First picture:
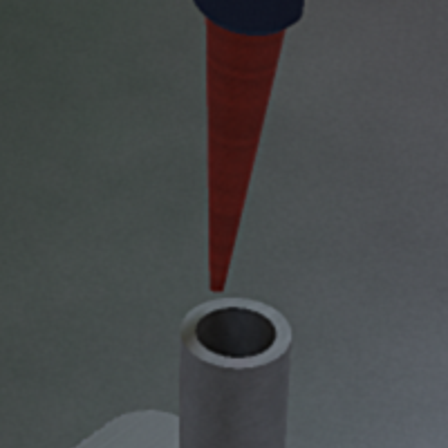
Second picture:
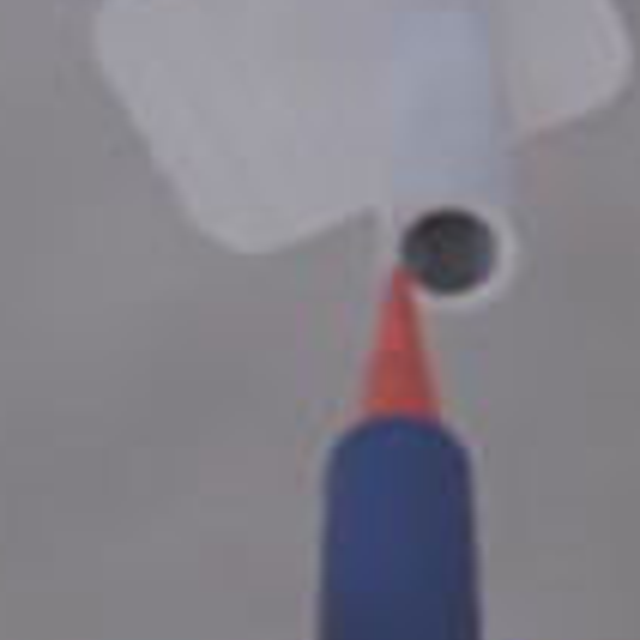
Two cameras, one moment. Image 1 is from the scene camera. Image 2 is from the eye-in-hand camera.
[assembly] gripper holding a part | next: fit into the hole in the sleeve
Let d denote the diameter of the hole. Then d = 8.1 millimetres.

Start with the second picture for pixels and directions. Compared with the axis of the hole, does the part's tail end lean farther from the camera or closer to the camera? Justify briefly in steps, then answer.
Tip at (397, 272)
30 mm back along its center line: (398, 468)
If it were straight, that would be at (399, 499)
The difference has a component of 29.8 px closer to the camera
At about 12.25 px/mm, that's 29.8 / 12.25 = 2.4 mm
Its tail end leans asin(2.4 / 30) = 5° that way, so its tip points farther from the camera
=> closer

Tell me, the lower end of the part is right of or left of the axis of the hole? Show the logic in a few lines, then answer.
Tip at (397, 272), hole at (448, 252)
Gap along the axis ≈ 2.6 mm
Pushed straight in, it lands at (397, 256)
Its miss has a component of 51.9 px left
Scale that way ≈ 12.45 px/mm
Offset = 51.9 / 12.45 = 4.2 mm
=> left

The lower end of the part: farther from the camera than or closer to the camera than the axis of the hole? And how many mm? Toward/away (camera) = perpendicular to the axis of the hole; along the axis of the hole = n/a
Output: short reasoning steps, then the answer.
The second picture: tip at (397, 272), hole at (448, 252)
The first picture: tip at (216, 288), hole at (235, 332)
Let g be the gap along the axis, d the offset away from the second picture's camera, and s the offset to the right in the second picture
s ≈ -4.2 mm
In the second picture it looks 1.4 mm out along the axis: 0.5 g + 0.86 d + 0.02 s = 1.4
In the first picture it looks 4.3 mm out along the axis: 0.78 g - 0.28 d - 0.56 s = 4.3
Solving: g = 2.6 mm, d = 0.2 mm
=> farther, 0.2 mm

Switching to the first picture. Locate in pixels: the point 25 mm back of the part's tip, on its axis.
(241, 64)

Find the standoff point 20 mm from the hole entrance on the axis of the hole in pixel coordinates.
(241, 162)

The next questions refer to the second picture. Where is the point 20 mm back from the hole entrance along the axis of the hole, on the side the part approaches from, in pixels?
(455, 391)

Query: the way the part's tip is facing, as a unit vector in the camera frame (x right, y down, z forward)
[0.00, -0.32, 0.95]

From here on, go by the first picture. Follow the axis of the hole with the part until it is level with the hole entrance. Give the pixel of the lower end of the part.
(216, 308)

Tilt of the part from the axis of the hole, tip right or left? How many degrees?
left, 4 degrees

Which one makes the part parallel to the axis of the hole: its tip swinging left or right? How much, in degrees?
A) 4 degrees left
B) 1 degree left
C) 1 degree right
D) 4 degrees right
D
